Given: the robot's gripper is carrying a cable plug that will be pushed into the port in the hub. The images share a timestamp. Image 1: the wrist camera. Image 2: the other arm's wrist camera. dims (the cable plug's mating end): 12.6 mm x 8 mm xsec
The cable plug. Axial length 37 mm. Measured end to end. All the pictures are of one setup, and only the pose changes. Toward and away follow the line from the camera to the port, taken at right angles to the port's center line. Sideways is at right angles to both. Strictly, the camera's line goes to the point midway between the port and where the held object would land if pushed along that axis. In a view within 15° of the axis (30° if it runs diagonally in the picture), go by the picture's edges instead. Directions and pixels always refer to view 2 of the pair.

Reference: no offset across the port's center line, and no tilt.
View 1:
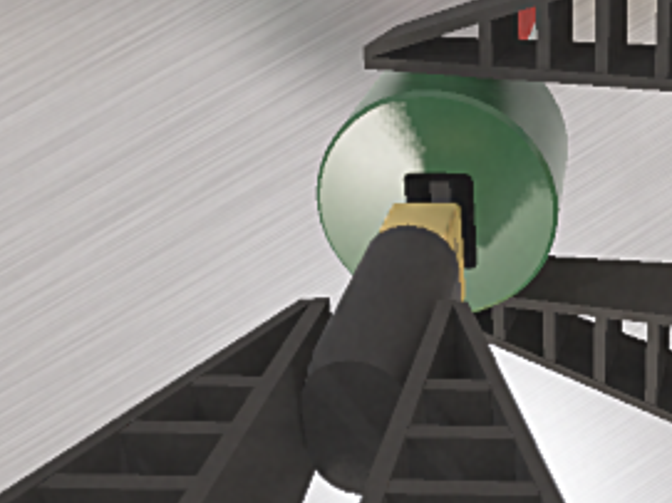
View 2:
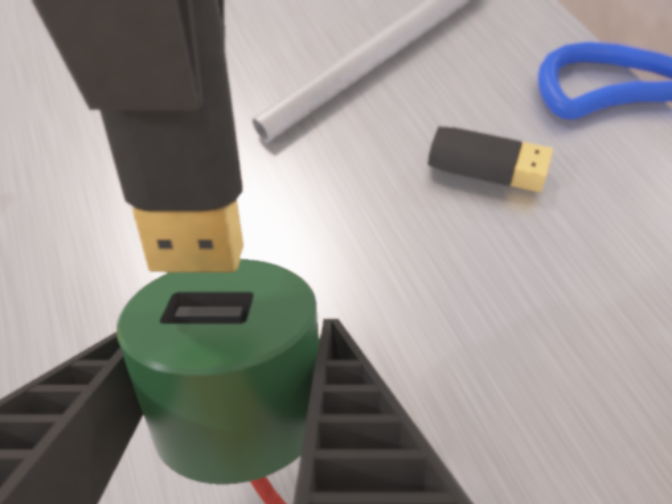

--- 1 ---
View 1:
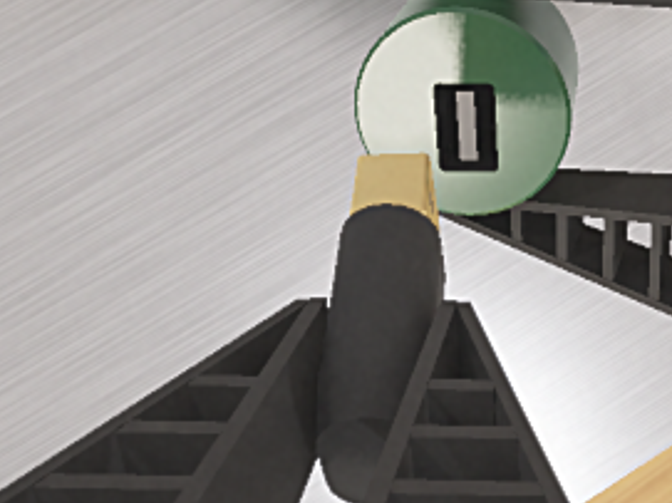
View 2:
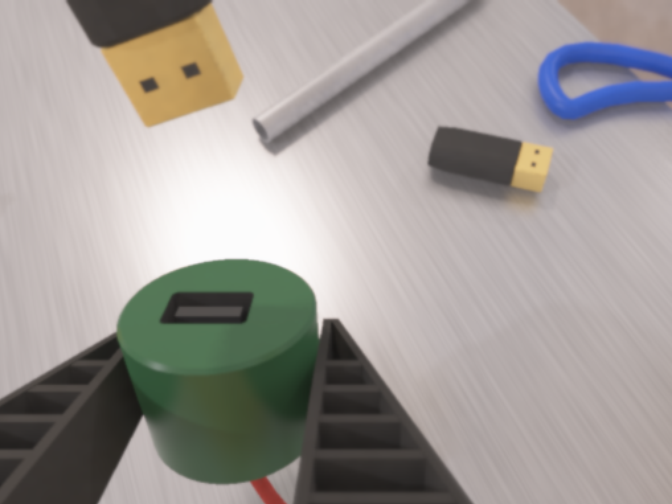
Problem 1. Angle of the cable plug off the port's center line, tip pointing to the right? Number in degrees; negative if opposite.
18
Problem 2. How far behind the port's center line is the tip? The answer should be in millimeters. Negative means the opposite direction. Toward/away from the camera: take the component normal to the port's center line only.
2.3

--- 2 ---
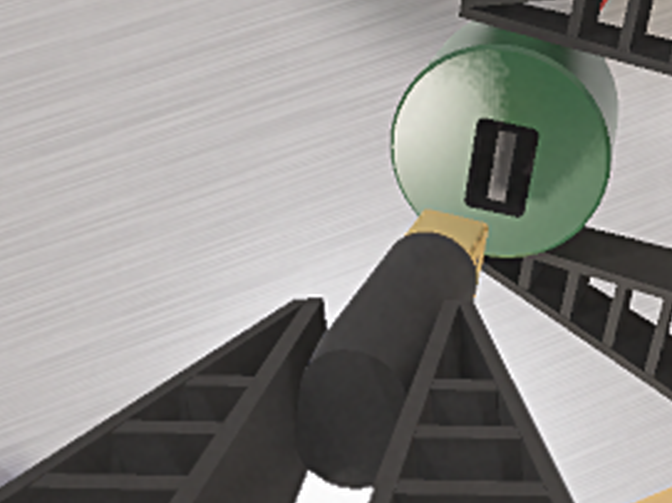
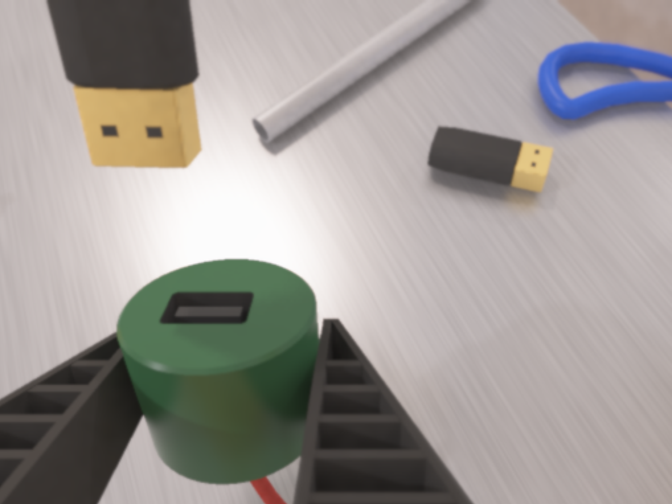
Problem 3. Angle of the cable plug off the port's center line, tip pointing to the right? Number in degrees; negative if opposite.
-2
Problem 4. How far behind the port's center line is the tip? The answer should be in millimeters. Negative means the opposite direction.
3.8

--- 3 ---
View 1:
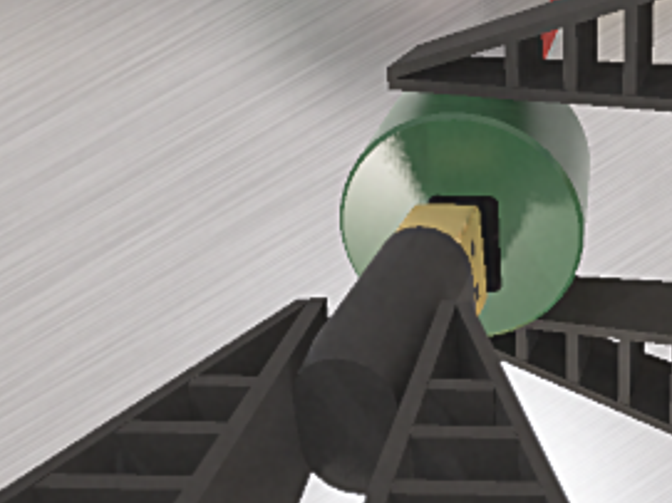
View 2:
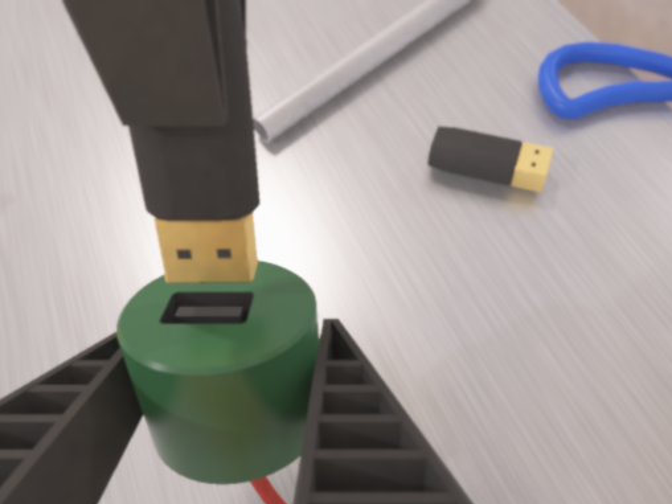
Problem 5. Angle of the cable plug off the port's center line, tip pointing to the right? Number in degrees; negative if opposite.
-2
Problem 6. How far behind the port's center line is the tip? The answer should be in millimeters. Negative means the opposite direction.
0.3

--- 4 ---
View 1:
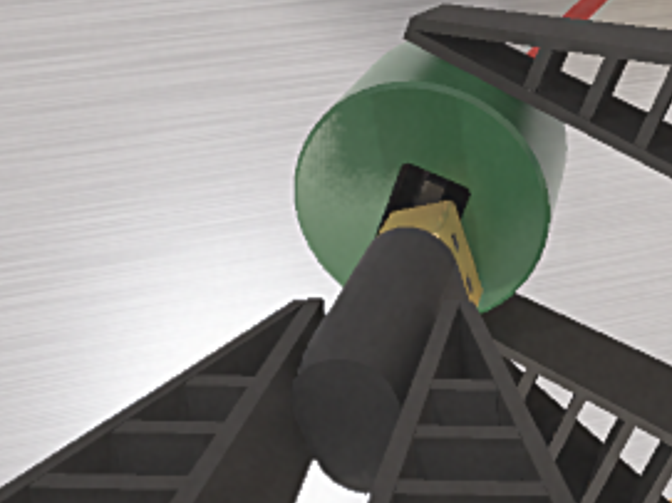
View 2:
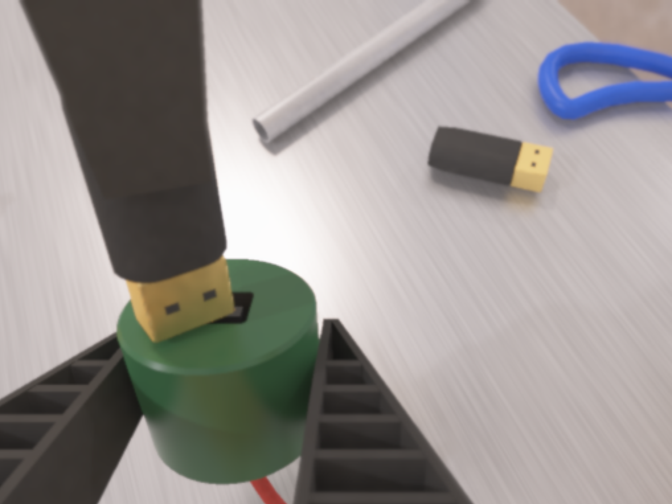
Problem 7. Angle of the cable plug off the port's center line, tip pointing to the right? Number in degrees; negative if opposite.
0
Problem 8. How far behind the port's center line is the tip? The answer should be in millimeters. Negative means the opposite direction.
-2.3

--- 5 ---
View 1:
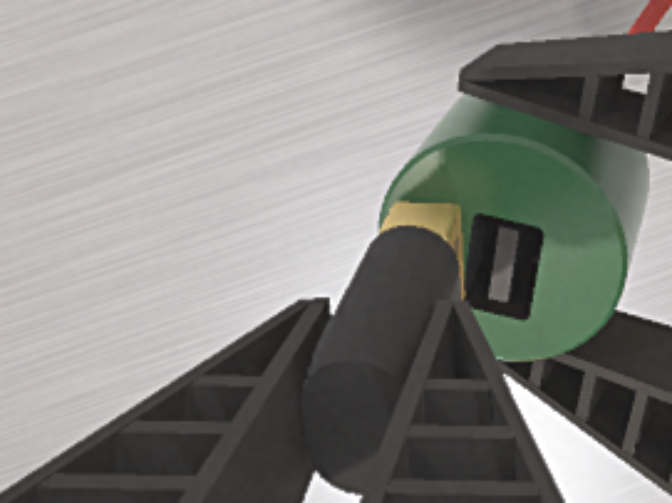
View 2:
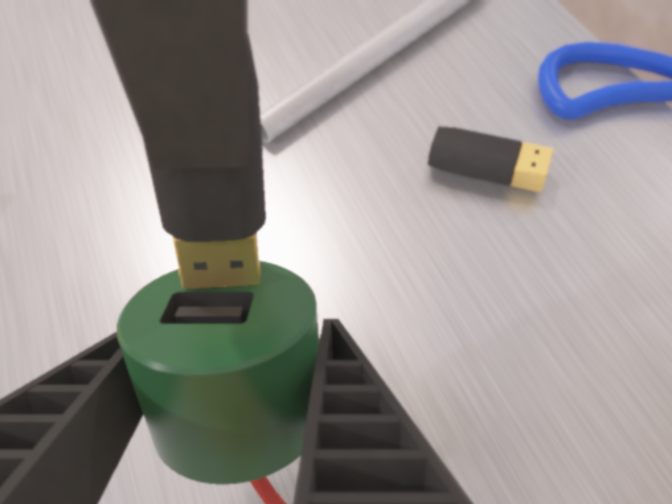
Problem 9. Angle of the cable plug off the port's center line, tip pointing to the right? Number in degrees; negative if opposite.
-2
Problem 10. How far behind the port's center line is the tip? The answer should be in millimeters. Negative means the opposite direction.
8.2
